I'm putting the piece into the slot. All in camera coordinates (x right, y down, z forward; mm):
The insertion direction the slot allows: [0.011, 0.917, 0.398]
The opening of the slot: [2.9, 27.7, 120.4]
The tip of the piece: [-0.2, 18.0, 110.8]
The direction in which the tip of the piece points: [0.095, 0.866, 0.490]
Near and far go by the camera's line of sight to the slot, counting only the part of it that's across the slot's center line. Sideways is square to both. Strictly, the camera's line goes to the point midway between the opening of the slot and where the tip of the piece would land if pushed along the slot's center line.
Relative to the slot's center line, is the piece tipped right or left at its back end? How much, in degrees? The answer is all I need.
Left, 5°
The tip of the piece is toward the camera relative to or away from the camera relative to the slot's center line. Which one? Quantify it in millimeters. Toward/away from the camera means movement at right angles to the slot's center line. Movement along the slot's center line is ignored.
Toward, 5.0 mm
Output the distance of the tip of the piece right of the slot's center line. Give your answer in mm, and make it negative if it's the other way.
-2.9
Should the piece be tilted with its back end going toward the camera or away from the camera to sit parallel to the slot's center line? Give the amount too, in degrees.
Away, 6°
